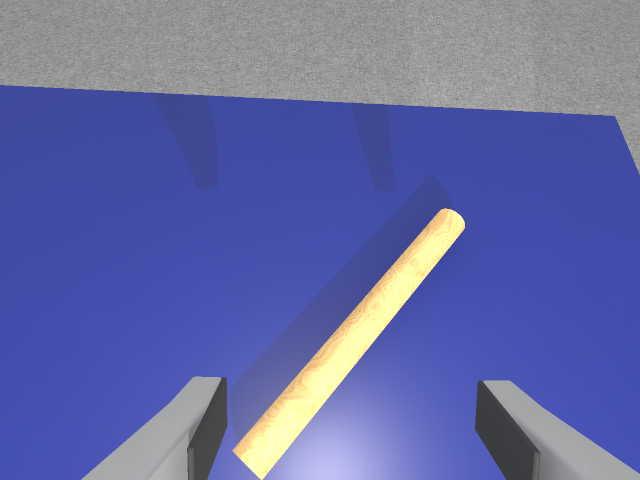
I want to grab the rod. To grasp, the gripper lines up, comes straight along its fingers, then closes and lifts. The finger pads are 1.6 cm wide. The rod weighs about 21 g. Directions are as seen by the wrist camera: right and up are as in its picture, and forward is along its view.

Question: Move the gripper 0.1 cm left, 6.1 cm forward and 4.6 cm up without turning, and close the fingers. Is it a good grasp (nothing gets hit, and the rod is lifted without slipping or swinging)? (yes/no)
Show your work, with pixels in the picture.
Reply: Open fingertips: (252, 251) and (426, 253)
Their height above the table: 3.9 cm
Way in: clear.
Between the pads: nothing. They close 2.3 cm short of it.
Answer: no
